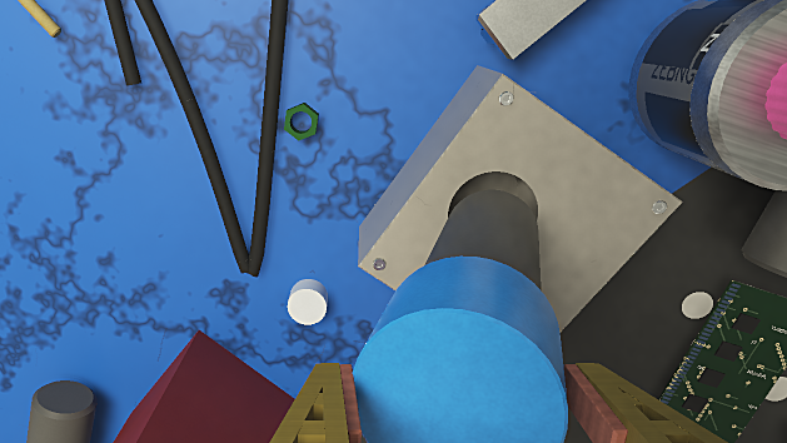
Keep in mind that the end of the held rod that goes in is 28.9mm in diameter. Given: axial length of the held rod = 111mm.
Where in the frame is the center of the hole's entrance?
[492, 214]
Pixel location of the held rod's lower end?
[491, 231]
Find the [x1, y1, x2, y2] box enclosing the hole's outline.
[447, 171, 538, 255]
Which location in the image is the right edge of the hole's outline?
[537, 215]
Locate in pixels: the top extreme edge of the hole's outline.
[497, 171]
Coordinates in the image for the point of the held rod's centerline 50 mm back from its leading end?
[480, 282]
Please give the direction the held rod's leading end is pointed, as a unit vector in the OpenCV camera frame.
[0.33, -0.28, 0.90]
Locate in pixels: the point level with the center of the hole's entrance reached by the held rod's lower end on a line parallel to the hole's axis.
[486, 223]
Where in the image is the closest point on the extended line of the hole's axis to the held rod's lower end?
[497, 222]
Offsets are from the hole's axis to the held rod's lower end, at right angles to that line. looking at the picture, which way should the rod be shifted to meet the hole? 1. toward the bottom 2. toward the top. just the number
2
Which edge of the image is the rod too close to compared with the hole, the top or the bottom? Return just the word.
bottom
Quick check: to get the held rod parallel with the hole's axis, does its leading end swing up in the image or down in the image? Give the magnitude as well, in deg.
up, 2°
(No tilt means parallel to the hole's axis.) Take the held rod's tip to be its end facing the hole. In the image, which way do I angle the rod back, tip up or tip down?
Tip up
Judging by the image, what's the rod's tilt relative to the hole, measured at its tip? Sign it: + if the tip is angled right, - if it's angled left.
14°
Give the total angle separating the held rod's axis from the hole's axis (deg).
14°
